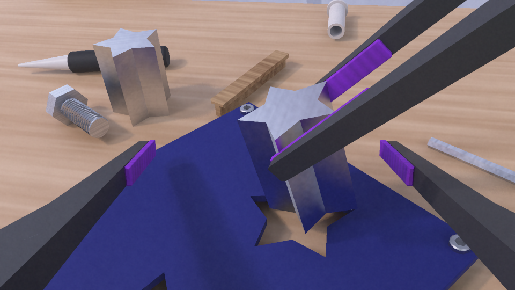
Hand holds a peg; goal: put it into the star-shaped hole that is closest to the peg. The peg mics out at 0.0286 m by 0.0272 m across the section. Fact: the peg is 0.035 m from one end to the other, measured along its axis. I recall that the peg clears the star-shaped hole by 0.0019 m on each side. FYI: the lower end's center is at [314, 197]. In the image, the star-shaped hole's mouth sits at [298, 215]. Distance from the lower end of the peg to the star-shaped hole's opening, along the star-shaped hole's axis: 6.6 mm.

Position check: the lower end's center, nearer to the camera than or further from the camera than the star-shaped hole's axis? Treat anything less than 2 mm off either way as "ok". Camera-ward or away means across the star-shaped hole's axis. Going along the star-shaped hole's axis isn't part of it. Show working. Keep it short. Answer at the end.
Lower end at [314, 197], star-shaped hole at [298, 215]
Gap along the axis ≈ 6.6 mm
Pushed straight in, it lands at [314, 212]
Its miss has a component of 3.3 px further from the camera
Scale that way ≈ 2.24 px/mm
Offset = 3.3 / 2.24 = 1.5 mm
Answer: ok
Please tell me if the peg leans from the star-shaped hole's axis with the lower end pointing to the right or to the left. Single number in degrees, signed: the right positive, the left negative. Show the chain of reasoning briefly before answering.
Lower end at [314, 197]
30 mm back along its center line: [292, 122]
If it were straight, that would be at [316, 122]
The difference has a component of 23.1 px to the left
At about 3.55 px/mm, that's 23.1 / 3.55 = 6.5 mm
Its back end leans asin(6.5 / 30) = 13° that way, so its lower end points to the right
Answer: 13
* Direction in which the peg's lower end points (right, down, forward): [0.27, 0.78, 0.57]
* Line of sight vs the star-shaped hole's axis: 43°
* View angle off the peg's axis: 48°
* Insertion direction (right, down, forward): [0.06, 0.78, 0.62]
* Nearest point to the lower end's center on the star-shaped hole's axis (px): [297, 201]
